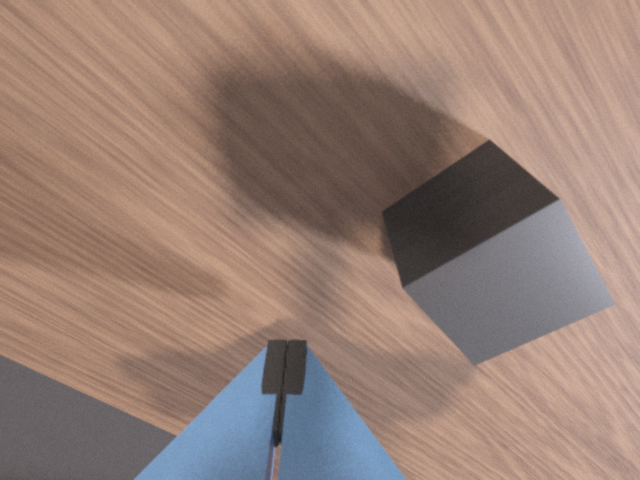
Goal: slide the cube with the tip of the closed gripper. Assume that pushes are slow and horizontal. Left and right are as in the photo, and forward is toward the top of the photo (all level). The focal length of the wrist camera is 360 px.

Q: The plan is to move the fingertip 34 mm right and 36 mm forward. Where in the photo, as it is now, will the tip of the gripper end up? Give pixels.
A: [425, 249]

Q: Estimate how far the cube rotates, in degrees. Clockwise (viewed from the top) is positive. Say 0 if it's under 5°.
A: 10
